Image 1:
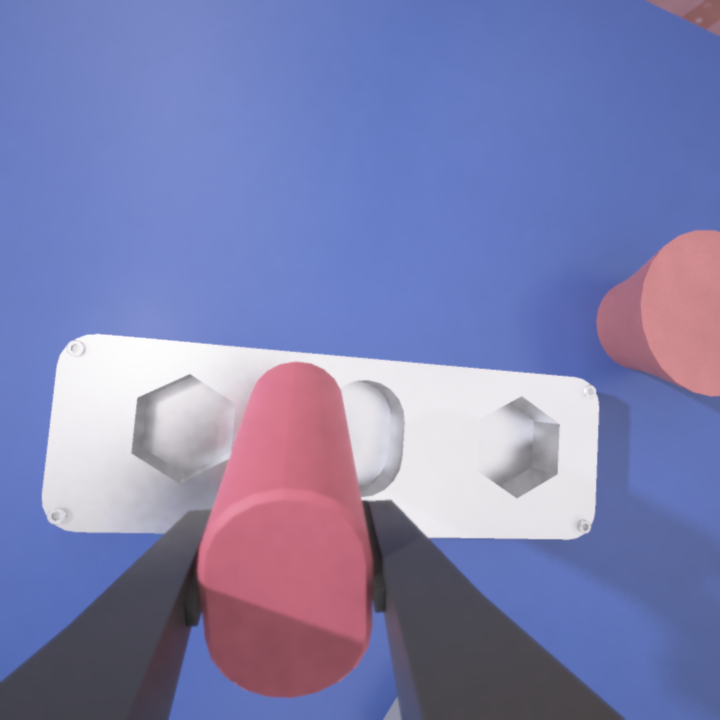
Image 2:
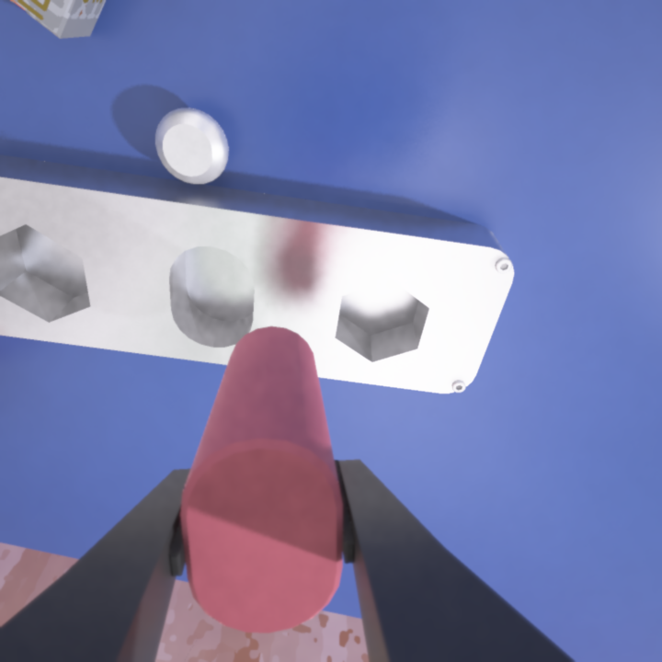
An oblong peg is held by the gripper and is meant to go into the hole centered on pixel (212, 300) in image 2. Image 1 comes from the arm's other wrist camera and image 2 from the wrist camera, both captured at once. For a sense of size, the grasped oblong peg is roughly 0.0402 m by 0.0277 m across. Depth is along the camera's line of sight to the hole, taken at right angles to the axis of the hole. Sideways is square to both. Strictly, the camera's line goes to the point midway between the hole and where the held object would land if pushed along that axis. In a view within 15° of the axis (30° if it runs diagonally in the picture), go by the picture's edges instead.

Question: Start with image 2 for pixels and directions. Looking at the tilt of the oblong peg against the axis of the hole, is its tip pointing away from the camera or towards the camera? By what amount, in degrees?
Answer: 20 degrees away

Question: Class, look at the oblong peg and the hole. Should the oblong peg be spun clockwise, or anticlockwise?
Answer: clockwise

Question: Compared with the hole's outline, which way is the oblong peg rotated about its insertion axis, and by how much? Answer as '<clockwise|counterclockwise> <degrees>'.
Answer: counterclockwise 8

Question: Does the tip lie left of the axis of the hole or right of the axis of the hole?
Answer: right
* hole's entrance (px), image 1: [363, 438]
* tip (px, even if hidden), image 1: [297, 424]
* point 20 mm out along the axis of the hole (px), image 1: [376, 443]
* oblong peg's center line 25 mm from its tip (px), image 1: [295, 462]
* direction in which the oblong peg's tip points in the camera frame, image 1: [-0.09, -0.26, 0.96]
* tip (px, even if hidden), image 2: [273, 384]
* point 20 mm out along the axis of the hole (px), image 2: [197, 329]
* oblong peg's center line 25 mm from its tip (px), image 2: [271, 418]
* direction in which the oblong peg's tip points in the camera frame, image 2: [-0.09, -0.26, 0.96]
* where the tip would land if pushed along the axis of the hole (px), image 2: [287, 323]
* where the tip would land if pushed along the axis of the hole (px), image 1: [287, 418]

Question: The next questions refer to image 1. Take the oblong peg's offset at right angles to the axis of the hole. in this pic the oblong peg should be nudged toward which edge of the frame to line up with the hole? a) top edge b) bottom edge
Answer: b

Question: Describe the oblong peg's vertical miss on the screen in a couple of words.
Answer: Too far up

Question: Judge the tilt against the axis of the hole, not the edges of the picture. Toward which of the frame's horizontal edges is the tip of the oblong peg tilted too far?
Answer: Toward the top edge

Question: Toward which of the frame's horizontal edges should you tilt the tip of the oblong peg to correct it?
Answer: Toward the bottom edge
